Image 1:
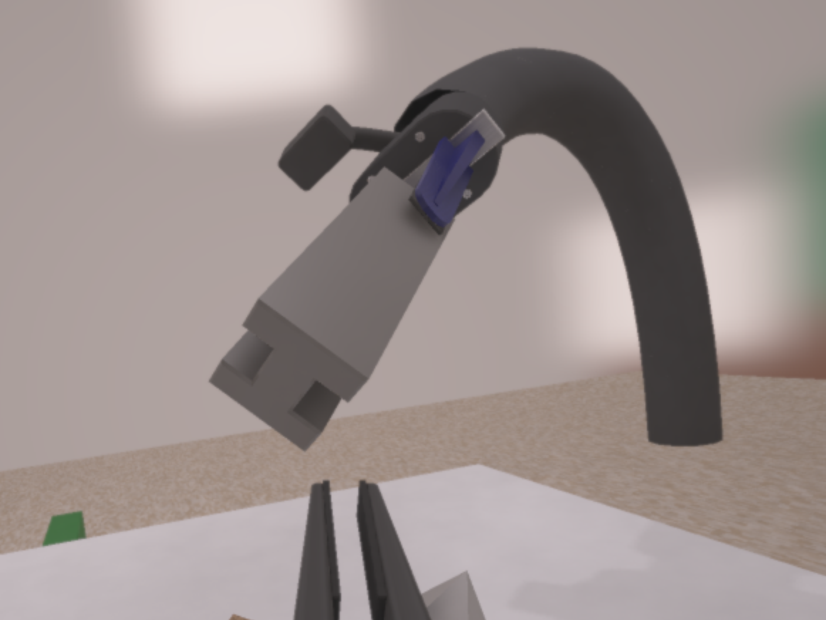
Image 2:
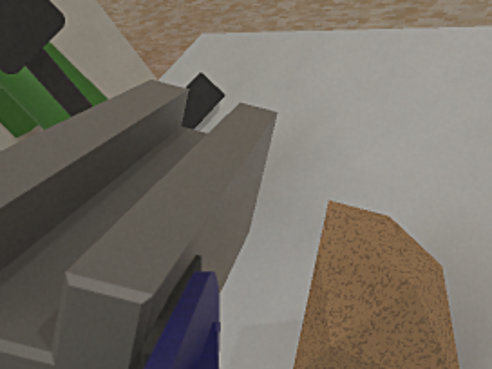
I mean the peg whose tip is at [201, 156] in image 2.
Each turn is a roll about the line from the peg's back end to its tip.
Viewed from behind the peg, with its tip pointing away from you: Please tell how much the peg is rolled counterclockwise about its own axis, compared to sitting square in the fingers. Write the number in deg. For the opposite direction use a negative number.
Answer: -14
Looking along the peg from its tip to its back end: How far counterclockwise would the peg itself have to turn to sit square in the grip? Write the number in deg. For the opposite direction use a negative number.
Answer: -14
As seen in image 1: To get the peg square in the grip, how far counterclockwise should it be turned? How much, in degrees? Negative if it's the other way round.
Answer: -14
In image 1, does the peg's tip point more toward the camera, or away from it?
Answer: toward
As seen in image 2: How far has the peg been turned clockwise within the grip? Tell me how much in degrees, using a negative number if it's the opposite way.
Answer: 14
